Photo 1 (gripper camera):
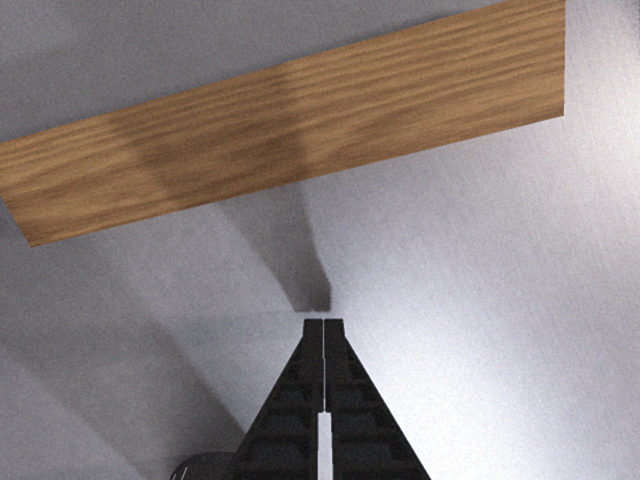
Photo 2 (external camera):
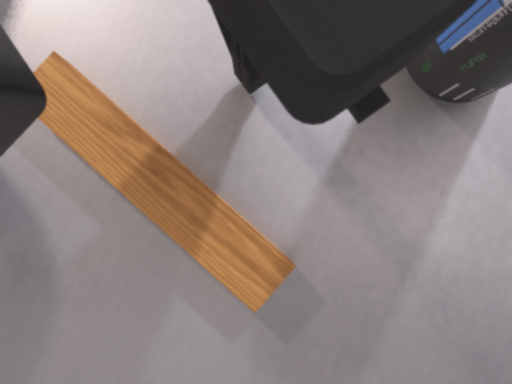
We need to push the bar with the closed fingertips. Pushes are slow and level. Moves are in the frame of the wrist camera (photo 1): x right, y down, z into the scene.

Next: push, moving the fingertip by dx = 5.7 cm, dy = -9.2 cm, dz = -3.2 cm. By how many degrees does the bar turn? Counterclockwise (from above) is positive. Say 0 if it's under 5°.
13

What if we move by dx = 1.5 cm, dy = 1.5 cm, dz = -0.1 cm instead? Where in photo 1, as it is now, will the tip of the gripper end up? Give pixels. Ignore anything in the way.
[361, 369]

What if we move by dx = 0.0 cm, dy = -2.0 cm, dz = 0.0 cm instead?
[323, 283]

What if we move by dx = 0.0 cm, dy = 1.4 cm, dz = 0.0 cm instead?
[323, 365]
